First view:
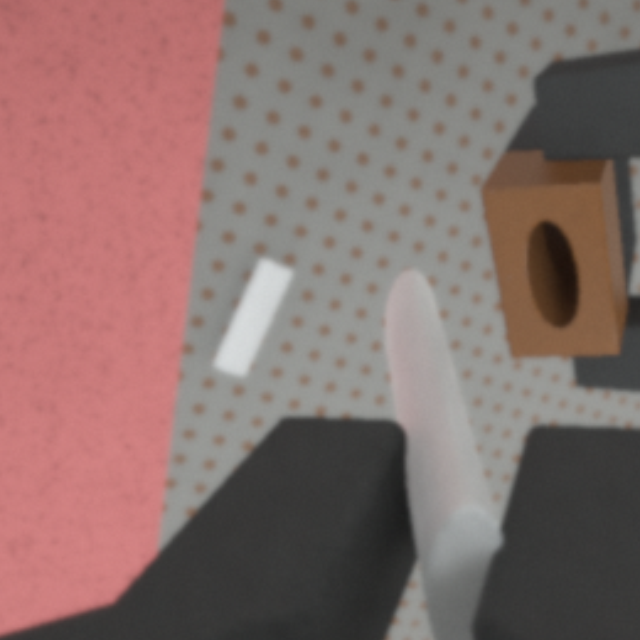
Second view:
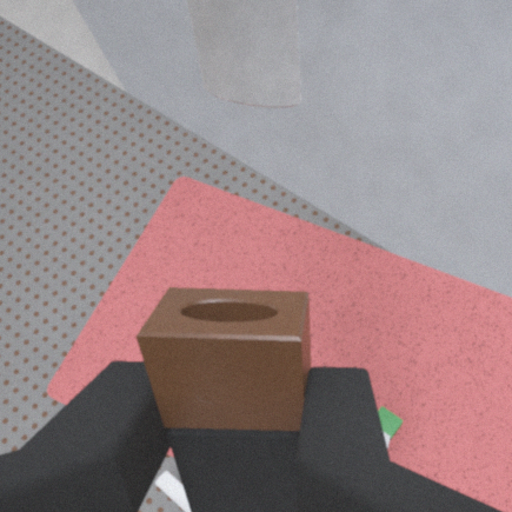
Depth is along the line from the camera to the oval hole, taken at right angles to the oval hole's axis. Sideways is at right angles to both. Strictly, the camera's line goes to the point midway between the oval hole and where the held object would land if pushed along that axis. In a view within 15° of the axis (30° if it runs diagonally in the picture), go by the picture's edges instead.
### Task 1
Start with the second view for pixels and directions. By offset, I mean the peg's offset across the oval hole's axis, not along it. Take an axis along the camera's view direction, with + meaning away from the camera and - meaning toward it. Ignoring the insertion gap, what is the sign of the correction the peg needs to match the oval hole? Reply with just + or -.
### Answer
-
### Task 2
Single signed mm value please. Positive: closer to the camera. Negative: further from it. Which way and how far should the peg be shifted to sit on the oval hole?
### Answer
9
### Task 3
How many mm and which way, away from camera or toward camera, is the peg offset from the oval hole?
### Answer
9 mm away from the camera.
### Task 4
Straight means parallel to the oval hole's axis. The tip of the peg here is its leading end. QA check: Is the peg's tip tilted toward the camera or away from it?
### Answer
The tip is tilted 18° away from the camera.
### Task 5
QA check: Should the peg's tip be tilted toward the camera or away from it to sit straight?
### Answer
The tip should be tilted 18° toward the camera.
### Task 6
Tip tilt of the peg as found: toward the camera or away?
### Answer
As found, the tip is tilted 18° away from the camera.
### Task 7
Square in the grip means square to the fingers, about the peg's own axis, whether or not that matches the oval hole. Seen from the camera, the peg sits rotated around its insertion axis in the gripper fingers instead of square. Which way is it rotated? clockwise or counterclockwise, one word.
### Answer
clockwise
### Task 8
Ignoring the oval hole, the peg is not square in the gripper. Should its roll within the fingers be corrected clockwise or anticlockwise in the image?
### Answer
Anticlockwise
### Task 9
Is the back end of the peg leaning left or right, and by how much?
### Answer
Left, 3°
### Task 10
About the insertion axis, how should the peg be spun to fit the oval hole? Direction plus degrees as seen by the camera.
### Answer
CCW 13°
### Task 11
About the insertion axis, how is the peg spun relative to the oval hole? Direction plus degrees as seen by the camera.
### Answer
CW 13°
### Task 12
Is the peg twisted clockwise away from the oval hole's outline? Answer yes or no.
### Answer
Yes
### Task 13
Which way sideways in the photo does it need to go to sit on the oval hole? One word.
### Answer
left
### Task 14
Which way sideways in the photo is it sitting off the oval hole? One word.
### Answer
right
